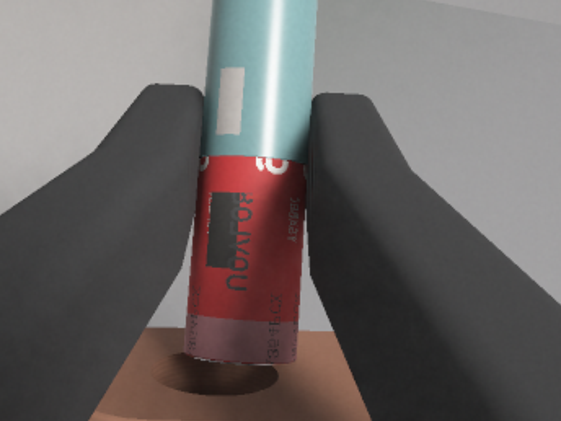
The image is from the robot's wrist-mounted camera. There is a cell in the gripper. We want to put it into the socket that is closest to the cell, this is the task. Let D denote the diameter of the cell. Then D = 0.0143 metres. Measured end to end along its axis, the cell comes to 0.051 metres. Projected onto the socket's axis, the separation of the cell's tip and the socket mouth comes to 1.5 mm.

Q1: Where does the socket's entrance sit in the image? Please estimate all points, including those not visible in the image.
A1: (214, 371)
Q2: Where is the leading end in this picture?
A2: (239, 358)
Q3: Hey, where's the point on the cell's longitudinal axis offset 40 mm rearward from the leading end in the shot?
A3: (261, 50)
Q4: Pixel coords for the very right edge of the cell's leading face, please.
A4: (295, 362)
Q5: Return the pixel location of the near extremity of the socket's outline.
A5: (212, 395)
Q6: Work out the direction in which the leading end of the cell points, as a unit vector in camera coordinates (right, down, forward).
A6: [-0.07, 0.98, -0.18]
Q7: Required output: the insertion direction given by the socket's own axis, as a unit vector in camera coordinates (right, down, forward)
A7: [-0.05, 1.00, 0.02]
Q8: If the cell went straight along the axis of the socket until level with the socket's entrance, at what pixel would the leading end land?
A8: (239, 369)
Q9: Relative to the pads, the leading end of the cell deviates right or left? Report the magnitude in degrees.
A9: left, 1 degree
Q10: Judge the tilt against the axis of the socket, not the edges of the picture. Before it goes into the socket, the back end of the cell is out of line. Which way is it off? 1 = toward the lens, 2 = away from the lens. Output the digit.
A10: 2
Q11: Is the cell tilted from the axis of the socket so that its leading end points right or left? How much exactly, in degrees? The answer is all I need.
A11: left, 1 degree
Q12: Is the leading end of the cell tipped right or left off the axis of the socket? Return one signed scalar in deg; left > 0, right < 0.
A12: 1
